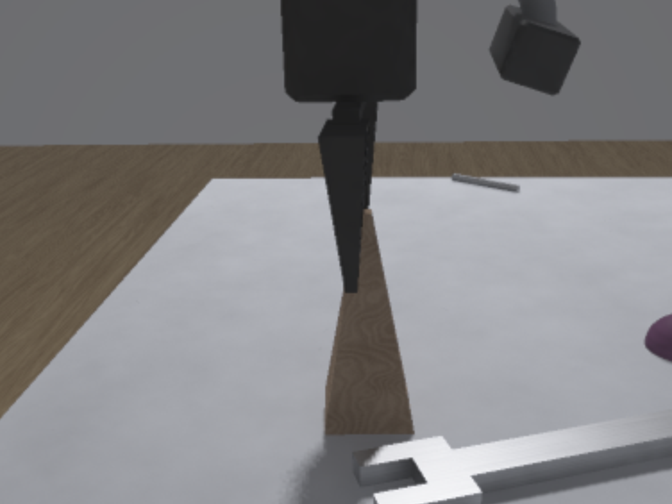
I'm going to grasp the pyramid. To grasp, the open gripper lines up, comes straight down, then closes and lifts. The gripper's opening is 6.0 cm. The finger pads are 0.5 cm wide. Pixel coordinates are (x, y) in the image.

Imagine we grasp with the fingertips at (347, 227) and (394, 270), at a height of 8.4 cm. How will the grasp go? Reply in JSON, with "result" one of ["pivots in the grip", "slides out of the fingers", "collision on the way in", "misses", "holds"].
{"result": "holds"}
